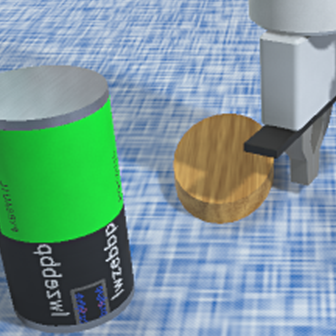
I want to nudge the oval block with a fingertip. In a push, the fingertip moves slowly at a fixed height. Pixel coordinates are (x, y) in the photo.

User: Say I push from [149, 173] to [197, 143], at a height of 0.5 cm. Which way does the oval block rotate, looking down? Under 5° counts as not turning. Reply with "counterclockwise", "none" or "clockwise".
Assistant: clockwise
